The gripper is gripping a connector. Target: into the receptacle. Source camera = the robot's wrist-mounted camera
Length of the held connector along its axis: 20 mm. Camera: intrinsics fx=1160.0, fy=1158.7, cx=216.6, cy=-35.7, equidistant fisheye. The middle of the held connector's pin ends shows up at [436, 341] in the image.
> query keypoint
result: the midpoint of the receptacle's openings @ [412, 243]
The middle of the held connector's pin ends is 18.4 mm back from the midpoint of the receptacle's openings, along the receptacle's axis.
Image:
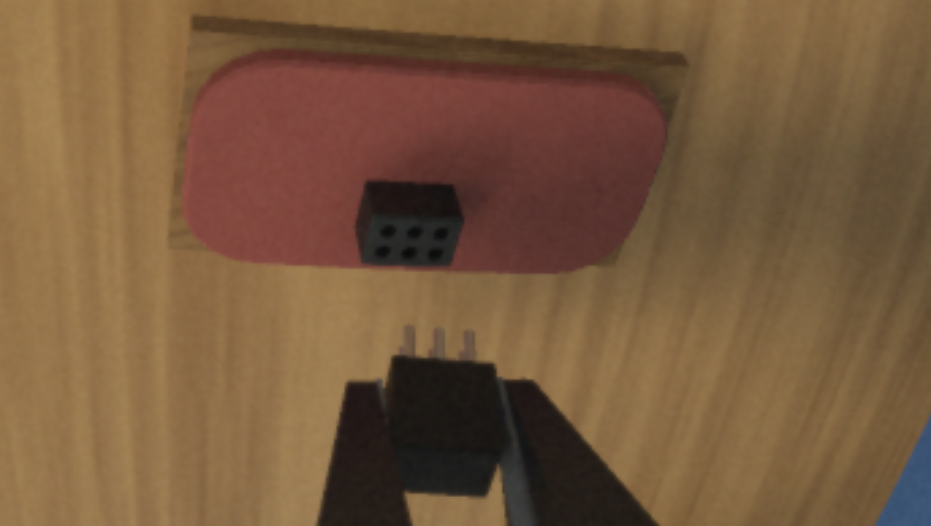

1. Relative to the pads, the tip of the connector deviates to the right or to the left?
right

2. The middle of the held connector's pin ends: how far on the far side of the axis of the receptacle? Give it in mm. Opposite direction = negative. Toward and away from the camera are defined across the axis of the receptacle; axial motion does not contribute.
-1

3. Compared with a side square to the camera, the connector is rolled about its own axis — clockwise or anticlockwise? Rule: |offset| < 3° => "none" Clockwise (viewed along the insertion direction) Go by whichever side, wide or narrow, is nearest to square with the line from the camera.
clockwise

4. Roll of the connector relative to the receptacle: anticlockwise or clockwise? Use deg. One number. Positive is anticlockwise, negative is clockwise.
+3.0

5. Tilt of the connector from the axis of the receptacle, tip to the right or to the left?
right

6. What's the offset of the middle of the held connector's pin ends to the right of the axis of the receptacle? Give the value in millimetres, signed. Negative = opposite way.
0

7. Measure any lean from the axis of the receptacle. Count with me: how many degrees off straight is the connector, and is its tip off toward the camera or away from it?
3.0 degrees, away from the camera.
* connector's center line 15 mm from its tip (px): [439, 439]
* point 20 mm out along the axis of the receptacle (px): [439, 356]
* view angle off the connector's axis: 45.4°
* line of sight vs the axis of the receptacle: 42.9°
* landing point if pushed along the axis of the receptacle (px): [411, 238]
